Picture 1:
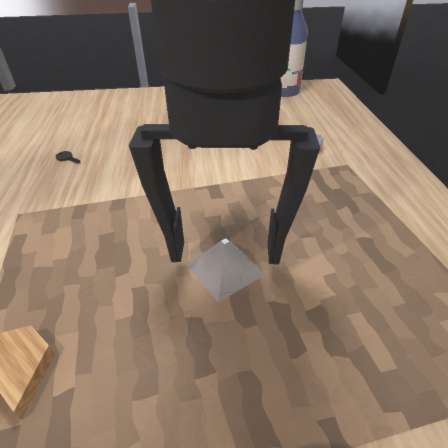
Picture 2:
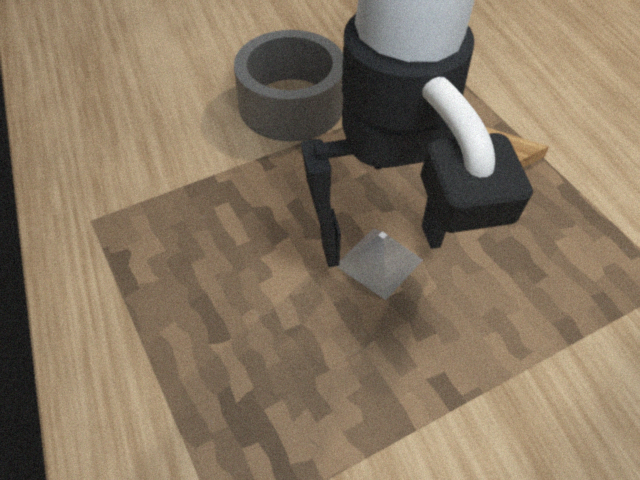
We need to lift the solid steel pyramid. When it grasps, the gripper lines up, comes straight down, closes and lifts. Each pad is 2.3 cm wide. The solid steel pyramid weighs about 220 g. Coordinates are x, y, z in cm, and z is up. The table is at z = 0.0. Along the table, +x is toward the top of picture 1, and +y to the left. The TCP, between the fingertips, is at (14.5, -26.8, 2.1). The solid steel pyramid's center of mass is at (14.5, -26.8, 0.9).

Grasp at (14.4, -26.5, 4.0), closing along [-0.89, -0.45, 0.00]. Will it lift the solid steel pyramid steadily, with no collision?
No
